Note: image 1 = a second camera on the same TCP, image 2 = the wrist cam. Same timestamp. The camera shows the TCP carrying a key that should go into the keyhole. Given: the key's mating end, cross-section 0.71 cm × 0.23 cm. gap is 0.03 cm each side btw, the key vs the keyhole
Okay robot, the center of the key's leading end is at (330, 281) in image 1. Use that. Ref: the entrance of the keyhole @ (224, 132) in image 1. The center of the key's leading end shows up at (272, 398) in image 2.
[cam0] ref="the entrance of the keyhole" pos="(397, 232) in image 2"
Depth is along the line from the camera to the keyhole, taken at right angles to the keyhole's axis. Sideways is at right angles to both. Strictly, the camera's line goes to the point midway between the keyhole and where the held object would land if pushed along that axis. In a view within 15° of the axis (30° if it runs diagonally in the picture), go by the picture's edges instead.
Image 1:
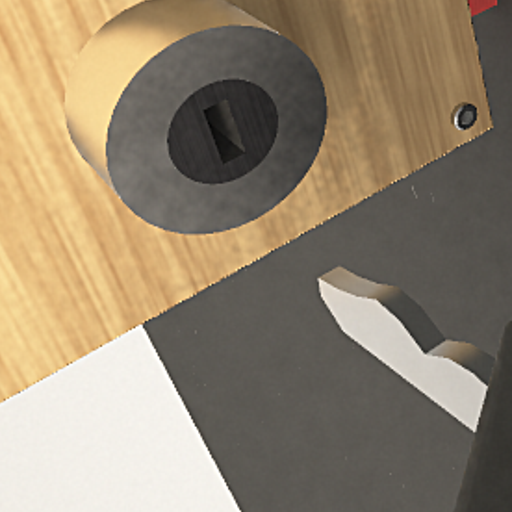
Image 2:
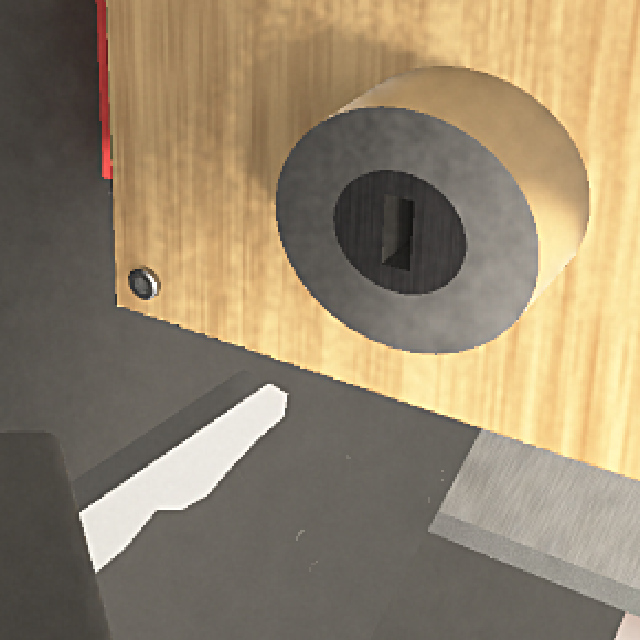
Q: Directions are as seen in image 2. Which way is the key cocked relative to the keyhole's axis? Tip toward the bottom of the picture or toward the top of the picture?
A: Down
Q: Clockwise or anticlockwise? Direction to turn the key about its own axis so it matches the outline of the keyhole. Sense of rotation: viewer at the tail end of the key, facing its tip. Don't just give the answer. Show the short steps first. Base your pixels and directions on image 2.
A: Across its tip, its midline runs from (260, 391) to (285, 405)
Matched to the keyhole, that would run from (259, 392) to (285, 403)
So it's rolled about 7° clockwise
Answer: Anticlockwise
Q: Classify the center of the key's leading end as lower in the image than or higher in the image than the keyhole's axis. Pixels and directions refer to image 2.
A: Lower
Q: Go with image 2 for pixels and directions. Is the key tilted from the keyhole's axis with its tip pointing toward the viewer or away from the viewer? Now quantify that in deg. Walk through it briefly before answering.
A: Tip at (272, 398)
20 mm back along its center line: (103, 516)
If it were straight, that would be at (124, 533)
The difference has a component of 6.4 px away from the viewer
At about 9.26 px/mm, that's 6.4 / 9.26 = 0.7 mm
Its tail end leans asin(0.7 / 20) = 2° that way, so its tip points toward the viewer
Answer: Toward, 2°
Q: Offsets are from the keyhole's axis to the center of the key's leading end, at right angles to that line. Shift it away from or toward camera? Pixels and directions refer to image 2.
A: Away
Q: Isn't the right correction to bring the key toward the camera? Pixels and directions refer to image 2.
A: No
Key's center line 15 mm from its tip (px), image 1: (432, 355)
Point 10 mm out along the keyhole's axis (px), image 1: (263, 164)
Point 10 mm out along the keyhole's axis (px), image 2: (351, 272)
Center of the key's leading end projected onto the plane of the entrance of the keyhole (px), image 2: (444, 241)
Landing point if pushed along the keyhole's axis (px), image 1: (188, 151)
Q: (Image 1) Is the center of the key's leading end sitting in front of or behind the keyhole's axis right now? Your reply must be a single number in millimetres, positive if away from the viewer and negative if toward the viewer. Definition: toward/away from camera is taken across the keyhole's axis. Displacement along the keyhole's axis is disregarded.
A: -1.5
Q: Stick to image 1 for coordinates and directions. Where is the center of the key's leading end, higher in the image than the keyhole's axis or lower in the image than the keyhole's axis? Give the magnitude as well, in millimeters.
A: Lower, 4.3 mm
